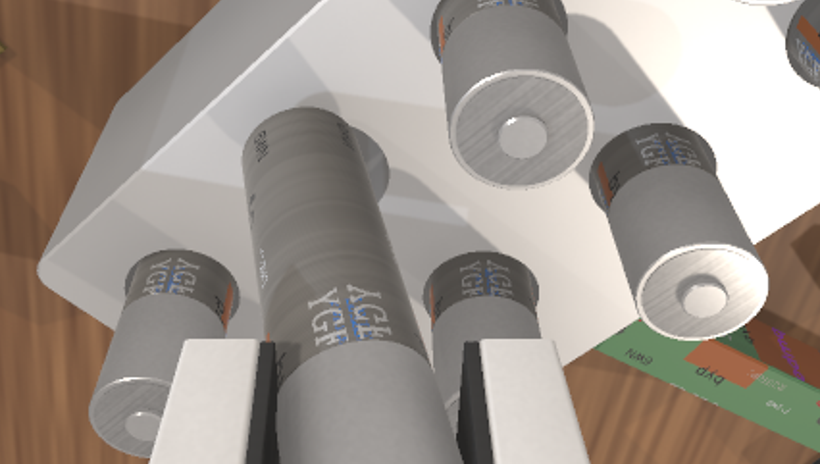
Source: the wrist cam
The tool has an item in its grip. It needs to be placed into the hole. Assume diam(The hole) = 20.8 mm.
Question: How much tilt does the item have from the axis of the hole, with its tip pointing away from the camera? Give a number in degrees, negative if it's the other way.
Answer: 2
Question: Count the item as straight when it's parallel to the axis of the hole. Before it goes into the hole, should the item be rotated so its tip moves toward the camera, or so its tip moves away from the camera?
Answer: It should be rotated so its tip moves toward the camera.
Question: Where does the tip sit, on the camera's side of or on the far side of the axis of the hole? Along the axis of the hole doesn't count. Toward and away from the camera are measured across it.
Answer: Camera's side
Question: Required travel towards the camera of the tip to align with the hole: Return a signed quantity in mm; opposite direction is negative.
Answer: -7
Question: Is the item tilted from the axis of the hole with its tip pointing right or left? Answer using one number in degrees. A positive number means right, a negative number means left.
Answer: -12
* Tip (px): [300, 155]
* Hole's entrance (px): [326, 173]
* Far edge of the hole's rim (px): [320, 222]
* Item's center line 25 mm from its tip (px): [325, 264]
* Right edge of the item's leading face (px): [357, 154]
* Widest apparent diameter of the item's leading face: 117 px
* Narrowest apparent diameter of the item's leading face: 95 px
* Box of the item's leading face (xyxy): [241, 105, 357, 202]
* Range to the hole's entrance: 15.3 cm
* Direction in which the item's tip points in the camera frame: [-0.20, -0.46, 0.87]
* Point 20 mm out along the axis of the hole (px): [318, 257]
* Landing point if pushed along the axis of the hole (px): [303, 134]
